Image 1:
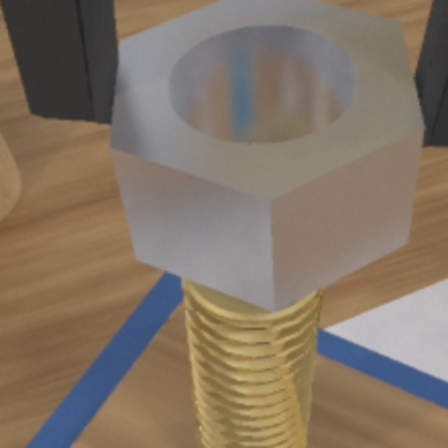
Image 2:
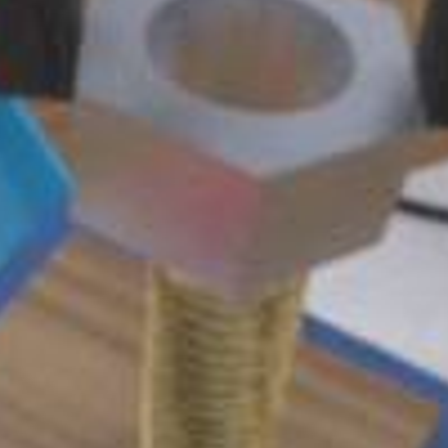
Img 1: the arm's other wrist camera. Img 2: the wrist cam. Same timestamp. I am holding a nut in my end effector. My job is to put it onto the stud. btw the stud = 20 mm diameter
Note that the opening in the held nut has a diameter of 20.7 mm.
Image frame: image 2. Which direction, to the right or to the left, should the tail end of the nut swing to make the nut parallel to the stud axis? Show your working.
Lower end at (226, 169)
10 mm back along its center line: (240, 98)
If it were straight, that would be at (235, 97)
The difference has a component of 5.8 px to the right
At about 10.0 px/mm, that's 5.8 / 10.0 = 0.6 mm
Its tail end leans asin(0.6 / 10) = 3° that way, so its lower end points to the left
Answer: Left
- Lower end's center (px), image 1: (268, 199)
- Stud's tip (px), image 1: (253, 262)
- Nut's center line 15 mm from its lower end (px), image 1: (263, 96)
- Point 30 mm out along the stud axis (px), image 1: (255, 67)
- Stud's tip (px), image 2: (233, 232)
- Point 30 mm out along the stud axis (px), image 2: (263, 20)
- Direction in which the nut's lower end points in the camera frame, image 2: [-0.14, 0.54, 0.83]
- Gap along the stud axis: 10.8 mm
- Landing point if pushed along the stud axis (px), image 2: (218, 236)
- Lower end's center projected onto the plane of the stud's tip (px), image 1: (266, 258)
